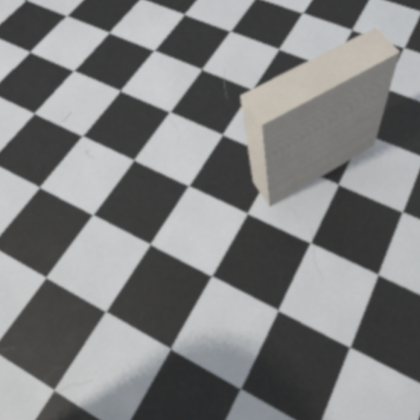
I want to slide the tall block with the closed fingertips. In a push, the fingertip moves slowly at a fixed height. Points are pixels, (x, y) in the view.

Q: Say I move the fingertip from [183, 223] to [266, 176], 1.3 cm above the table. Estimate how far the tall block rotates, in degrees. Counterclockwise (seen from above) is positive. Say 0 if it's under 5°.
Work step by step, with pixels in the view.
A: In the view, it goes mostly right.
The center of mass is at [318, 124]. Projected to the push's height, it's at [316, 148].
The push's line passes through the center of mass.
Pushing right, through the center of mass, slides it with almost no turn.
Answer: 0
